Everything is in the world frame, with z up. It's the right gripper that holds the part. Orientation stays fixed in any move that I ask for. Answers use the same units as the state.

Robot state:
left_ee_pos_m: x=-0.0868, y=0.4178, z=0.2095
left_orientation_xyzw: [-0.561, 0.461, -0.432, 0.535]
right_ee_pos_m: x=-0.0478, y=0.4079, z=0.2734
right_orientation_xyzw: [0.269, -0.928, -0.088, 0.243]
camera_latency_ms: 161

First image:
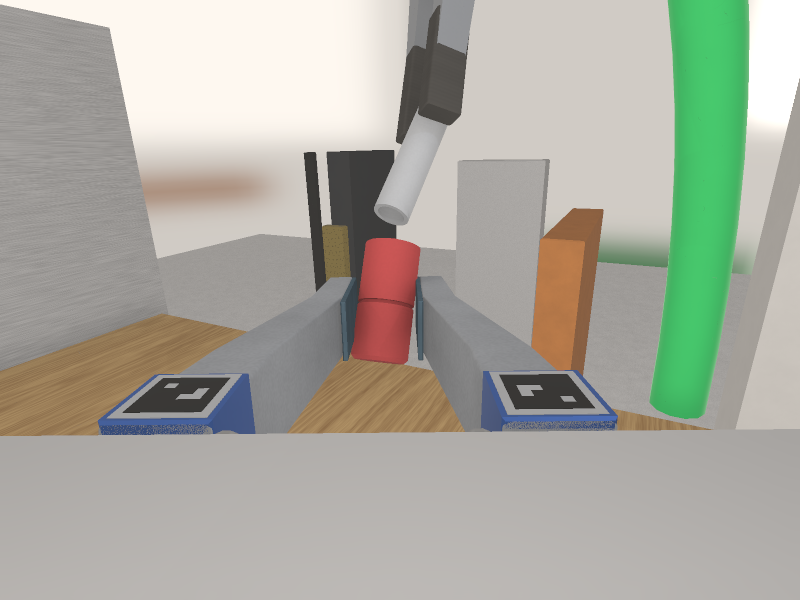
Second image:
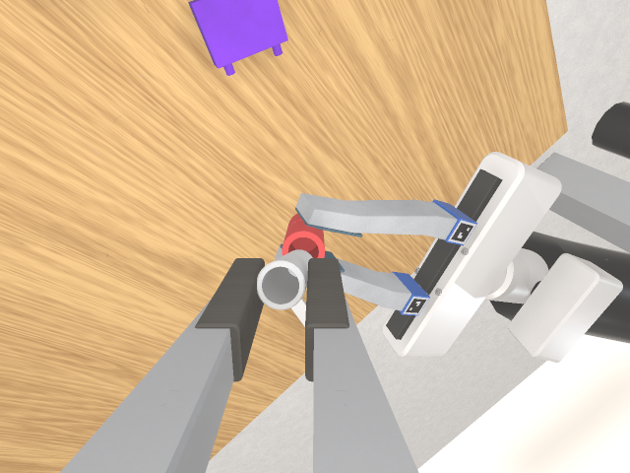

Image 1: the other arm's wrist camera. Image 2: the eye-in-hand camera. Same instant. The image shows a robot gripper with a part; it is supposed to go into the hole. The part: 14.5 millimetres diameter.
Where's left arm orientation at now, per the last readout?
[-0.561, 0.461, -0.432, 0.535]
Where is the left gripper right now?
x=-0.0868, y=0.4178, z=0.2095
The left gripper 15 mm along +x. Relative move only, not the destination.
x=0.0150, y=0.0000, z=0.0000
